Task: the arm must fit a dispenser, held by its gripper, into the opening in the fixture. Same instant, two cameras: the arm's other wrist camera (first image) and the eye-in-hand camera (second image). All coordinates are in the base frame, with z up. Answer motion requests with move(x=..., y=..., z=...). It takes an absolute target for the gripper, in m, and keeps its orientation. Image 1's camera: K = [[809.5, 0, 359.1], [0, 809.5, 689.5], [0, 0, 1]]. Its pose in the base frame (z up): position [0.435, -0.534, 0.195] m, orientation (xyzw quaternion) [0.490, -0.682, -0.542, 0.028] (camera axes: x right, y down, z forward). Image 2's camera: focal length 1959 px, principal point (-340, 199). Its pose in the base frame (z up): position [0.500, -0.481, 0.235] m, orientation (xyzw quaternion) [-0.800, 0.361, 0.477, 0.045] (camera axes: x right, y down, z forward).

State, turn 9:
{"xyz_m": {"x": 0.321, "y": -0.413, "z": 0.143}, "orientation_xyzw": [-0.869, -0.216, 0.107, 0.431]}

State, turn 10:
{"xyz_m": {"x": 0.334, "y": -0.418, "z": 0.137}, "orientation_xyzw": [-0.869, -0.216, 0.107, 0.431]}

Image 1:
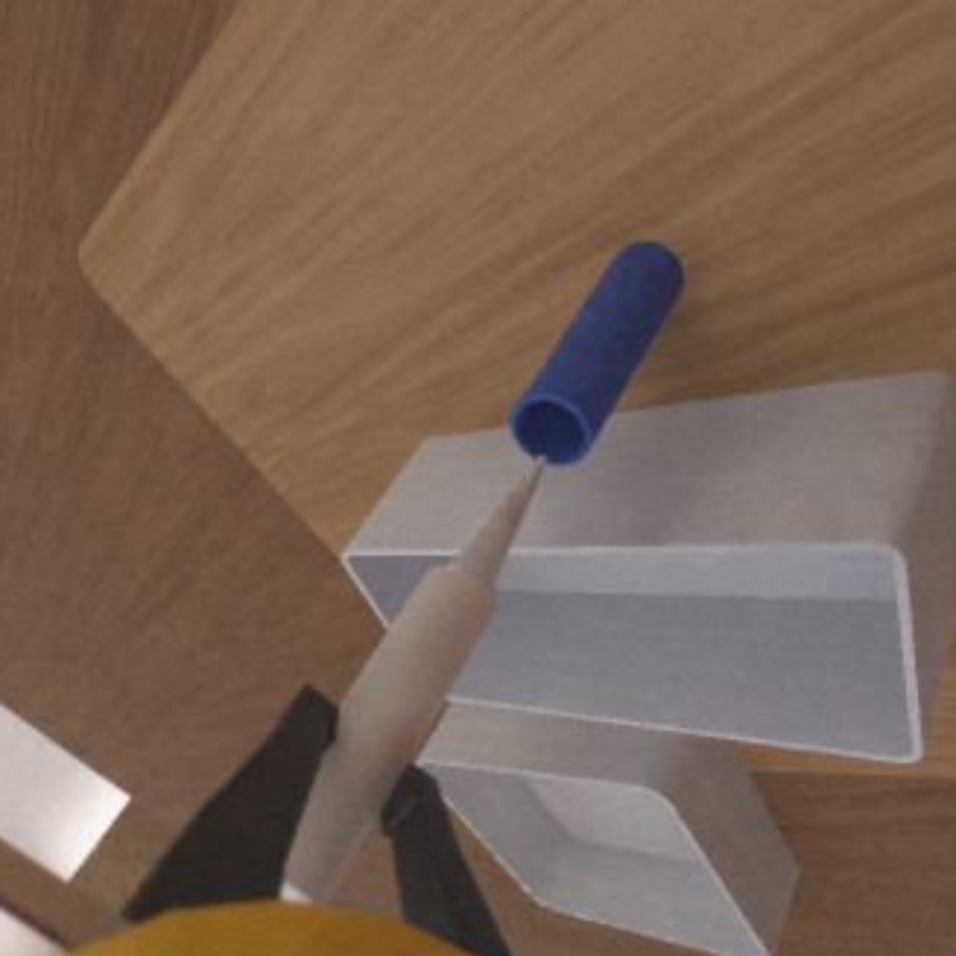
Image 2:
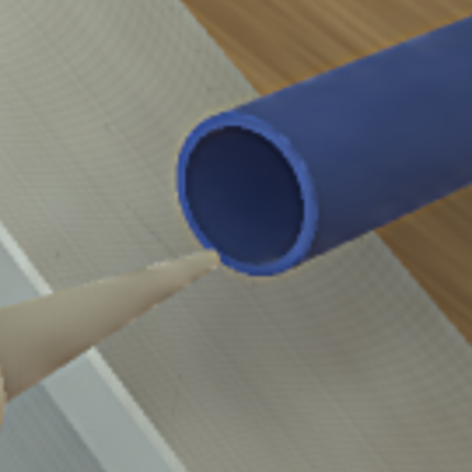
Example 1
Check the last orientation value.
[-0.869, -0.216, 0.107, 0.431]
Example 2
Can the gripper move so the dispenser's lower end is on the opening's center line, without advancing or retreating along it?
move(x=0.330, y=-0.410, z=0.137)
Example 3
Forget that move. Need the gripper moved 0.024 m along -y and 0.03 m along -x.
move(x=0.304, y=-0.442, z=0.137)
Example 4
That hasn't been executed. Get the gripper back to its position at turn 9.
move(x=0.321, y=-0.413, z=0.143)
